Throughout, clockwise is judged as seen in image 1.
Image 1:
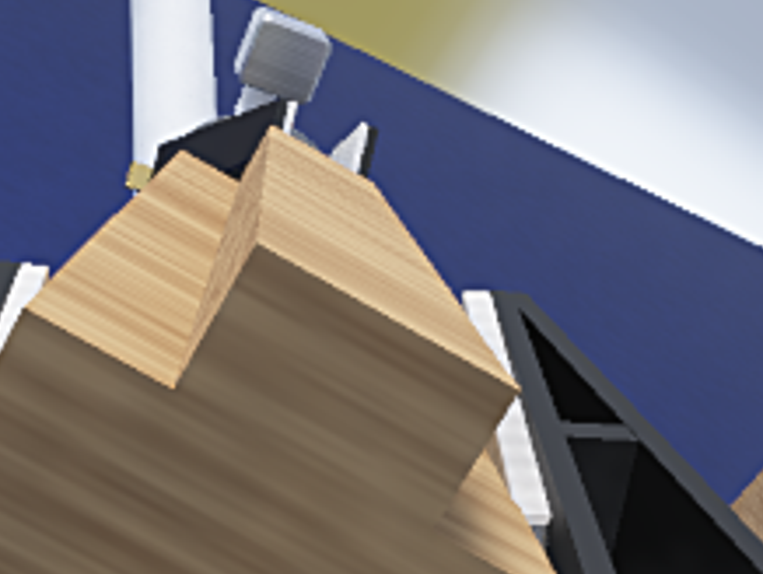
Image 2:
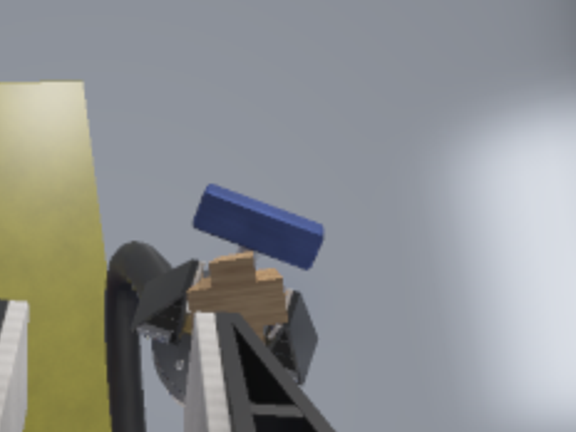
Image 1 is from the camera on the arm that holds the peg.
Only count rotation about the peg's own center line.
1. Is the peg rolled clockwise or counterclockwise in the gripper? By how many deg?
Clockwise, 26 degrees

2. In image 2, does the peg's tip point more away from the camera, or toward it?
Toward

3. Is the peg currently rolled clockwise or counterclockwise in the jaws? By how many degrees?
Clockwise, 26 degrees
